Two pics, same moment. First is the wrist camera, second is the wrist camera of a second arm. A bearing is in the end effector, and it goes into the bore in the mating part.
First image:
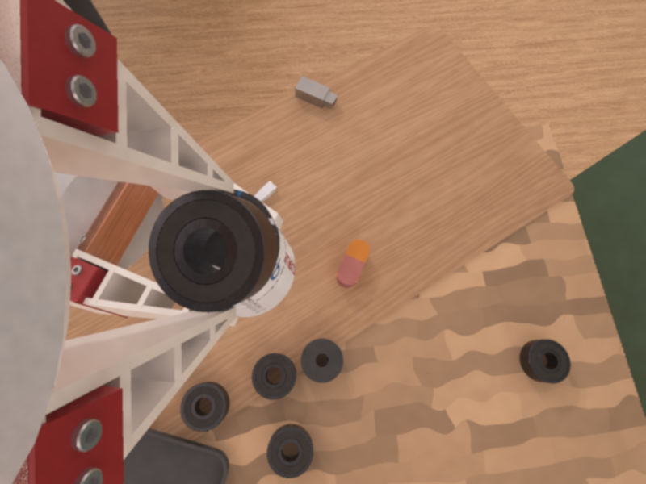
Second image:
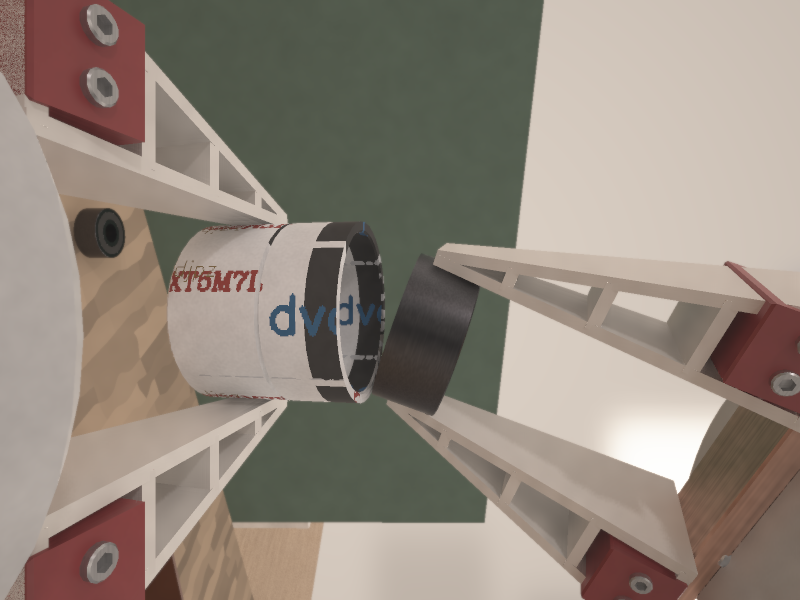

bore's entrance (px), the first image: (217, 241)
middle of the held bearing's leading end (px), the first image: (224, 249)
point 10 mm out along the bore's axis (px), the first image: (207, 232)
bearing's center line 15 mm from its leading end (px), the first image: (206, 251)
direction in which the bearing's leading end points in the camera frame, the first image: [0.13, -0.01, 0.99]
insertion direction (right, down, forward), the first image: [0.12, 0.34, 0.93]
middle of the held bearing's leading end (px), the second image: (397, 323)
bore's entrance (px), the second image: (365, 311)
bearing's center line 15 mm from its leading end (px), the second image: (452, 342)
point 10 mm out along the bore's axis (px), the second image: (404, 312)
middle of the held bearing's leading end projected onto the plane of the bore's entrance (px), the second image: (372, 323)
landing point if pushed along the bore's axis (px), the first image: (231, 255)
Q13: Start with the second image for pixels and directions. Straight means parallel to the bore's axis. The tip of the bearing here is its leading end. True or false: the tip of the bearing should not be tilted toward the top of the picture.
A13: True
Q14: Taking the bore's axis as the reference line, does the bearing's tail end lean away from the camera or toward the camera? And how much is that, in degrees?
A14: away, 8 degrees
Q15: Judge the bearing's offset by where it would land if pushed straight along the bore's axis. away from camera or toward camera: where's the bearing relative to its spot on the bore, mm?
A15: away from camera, 8 mm
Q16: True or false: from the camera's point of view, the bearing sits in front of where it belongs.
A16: False
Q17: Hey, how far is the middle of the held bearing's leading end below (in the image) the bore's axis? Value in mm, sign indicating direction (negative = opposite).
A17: 3
